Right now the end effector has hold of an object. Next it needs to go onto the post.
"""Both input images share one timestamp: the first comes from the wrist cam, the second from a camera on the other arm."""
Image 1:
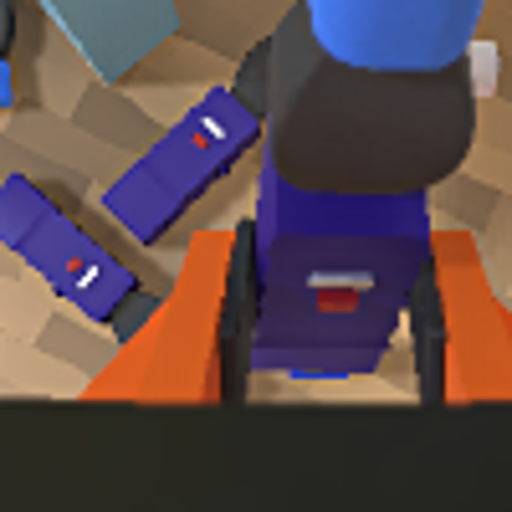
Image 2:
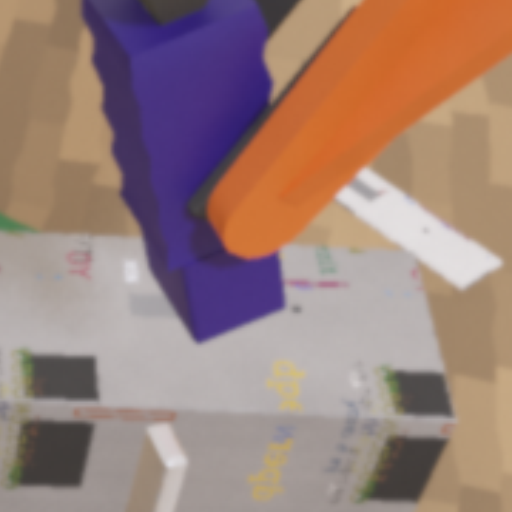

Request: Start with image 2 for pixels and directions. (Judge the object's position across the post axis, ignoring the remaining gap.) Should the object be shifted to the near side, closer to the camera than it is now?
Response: Yes
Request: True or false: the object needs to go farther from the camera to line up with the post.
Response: False
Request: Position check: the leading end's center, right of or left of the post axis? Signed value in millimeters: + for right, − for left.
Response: 0.6
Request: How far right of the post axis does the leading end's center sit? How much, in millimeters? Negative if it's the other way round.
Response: 0.6
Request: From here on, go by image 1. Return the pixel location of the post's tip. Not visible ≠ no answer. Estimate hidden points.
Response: (307, 328)
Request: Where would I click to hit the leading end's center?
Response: (310, 326)
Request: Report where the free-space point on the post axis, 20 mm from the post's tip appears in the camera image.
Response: (304, 319)
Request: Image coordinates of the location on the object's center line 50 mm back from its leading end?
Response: (364, 115)
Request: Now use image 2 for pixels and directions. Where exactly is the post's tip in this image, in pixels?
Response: (168, 440)
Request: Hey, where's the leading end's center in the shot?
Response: (216, 288)
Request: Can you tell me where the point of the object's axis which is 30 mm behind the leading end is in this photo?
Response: (181, 81)
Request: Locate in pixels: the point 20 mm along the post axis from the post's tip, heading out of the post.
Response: (199, 331)
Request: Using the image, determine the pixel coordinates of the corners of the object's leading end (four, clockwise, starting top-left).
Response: (146, 268), (234, 231), (289, 309), (196, 347)
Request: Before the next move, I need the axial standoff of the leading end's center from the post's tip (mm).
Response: 26.0 mm
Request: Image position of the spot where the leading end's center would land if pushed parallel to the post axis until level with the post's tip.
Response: (174, 434)
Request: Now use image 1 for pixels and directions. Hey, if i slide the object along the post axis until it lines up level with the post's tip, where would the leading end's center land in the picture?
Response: (313, 337)
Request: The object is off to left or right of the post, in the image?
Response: Right
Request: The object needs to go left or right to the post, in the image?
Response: Left
